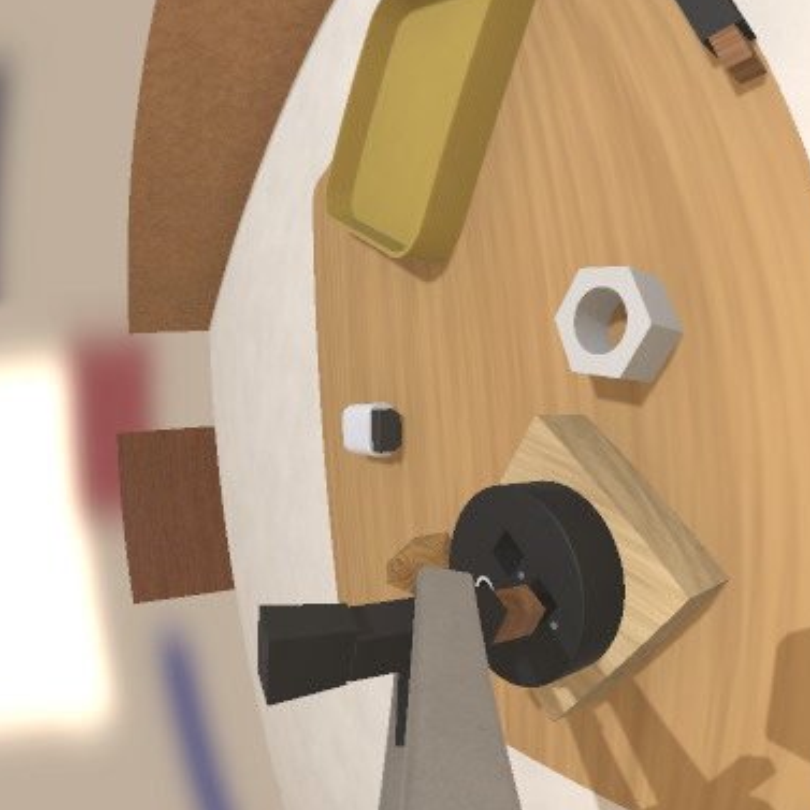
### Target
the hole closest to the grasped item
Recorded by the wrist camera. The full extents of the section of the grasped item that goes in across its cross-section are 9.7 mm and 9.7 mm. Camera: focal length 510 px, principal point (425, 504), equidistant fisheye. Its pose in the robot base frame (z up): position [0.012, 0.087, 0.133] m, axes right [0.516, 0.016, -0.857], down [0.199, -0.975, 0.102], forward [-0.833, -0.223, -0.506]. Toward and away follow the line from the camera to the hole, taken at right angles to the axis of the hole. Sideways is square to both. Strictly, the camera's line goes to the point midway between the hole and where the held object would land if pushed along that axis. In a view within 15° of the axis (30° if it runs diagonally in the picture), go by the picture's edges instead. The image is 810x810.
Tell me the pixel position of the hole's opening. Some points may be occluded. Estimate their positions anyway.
(539, 602)
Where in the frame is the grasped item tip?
(530, 609)
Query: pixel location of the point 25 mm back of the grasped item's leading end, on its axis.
(451, 626)
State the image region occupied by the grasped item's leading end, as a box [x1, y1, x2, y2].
[515, 585, 545, 632]
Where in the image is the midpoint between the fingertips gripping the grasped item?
(431, 612)
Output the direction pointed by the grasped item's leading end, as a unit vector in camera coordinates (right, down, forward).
[0.88, -0.06, 0.47]
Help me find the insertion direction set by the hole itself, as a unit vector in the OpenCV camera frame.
[0.86, -0.10, 0.51]
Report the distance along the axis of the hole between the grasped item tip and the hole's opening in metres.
0.0023 m
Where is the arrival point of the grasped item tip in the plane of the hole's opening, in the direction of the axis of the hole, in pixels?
(536, 607)
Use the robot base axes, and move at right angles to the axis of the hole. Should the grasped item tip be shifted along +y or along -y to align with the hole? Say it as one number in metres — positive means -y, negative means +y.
-0.0020
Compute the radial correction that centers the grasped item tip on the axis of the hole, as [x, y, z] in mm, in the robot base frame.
[1.0, 2.0, 0.0]
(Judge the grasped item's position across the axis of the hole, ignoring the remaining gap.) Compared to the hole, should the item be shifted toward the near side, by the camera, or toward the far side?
Toward the near side, 1.8 mm.
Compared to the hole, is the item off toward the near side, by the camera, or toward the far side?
Toward the far side, 1.8 mm.
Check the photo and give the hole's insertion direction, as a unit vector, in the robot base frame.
[0.00, 0.00, -1.00]
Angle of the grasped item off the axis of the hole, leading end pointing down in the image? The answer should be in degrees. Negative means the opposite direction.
3
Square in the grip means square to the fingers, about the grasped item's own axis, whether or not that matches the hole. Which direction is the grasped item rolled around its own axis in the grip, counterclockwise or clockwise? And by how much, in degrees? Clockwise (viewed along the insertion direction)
0°
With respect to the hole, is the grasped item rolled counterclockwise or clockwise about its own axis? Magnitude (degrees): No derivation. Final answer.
9° counterclockwise
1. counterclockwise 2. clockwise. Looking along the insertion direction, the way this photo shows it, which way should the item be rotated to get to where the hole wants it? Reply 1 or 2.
2
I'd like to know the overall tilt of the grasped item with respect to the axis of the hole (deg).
3
